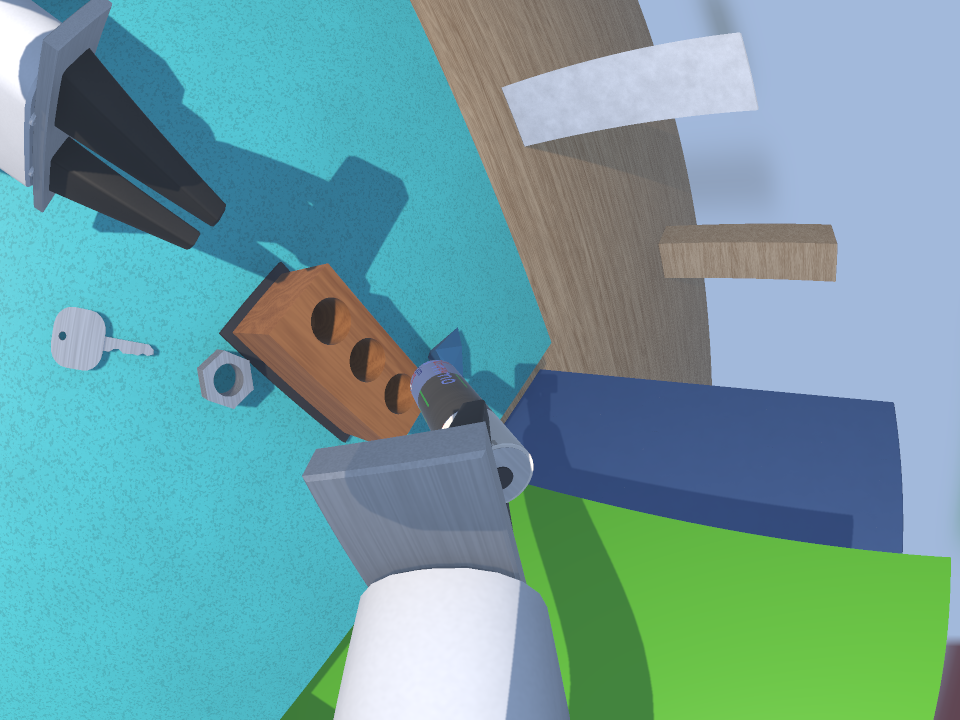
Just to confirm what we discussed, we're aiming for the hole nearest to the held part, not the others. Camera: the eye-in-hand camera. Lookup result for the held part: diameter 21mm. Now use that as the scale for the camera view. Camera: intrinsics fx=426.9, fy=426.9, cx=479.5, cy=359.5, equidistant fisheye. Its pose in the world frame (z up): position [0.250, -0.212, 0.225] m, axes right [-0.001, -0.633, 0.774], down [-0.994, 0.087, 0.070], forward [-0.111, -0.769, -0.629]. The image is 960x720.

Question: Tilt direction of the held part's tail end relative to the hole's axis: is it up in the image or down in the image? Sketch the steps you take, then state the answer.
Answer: Tip at (434,383)
50 mm back along its center line: (475,442)
If it were straight, that would be at (539,398)
The difference has a component of 48.3 px down in the image
At about 3.07 px/mm, that's 48.3 / 3.07 = 15.7 mm
Its tail end leans asin(15.7 / 50) = 18° that way, so its tip points up in the image
So: Down

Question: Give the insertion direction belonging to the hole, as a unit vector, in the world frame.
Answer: [0.00, 0.00, -1.00]

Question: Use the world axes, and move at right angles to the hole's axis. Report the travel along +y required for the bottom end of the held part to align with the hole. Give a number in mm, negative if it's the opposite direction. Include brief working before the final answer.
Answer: Move down in the image ≈ -6.2 mm, along [-0.98, 0.21, 0.00]
Move farther from the camera ≈ -2.3 mm, along [-0.21, -0.98, 0.00]
y: -6.2 × 0.21 + -2.3 × -0.98 = 1.0 mm
So: 1.0

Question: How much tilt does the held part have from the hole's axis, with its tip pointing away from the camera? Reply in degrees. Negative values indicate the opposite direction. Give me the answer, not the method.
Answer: 27

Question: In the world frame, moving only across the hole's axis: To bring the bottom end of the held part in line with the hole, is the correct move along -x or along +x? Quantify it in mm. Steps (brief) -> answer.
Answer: Move down in the image ≈ -6.2 mm, along [-0.98, 0.21, 0.00]
Move farther from the camera ≈ -2.3 mm, along [-0.21, -0.98, 0.00]
x: -6.2 × -0.98 + -2.3 × -0.21 = 6.6 mm
So: +x, 6.6 mm

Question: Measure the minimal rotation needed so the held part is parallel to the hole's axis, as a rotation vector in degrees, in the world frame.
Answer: [30, 13, 0]

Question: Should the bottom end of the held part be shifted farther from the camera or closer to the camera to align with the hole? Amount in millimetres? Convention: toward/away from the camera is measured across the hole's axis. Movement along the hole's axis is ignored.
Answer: Closer, 2.3 mm

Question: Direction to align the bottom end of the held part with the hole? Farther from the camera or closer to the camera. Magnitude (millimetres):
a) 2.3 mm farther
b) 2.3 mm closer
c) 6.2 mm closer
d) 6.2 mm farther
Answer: b

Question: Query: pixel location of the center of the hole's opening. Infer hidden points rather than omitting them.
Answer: (368,360)

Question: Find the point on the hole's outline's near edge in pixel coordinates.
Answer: (349,357)

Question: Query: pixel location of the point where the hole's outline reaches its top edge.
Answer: (371,338)

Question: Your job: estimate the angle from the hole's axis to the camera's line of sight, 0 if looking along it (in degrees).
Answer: 36°

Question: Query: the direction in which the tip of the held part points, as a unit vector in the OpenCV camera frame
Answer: [-0.34, -0.32, 0.88]

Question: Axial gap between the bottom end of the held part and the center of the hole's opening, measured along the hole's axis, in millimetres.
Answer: 45.2 mm

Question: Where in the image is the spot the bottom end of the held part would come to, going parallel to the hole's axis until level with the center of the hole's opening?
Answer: (370,373)
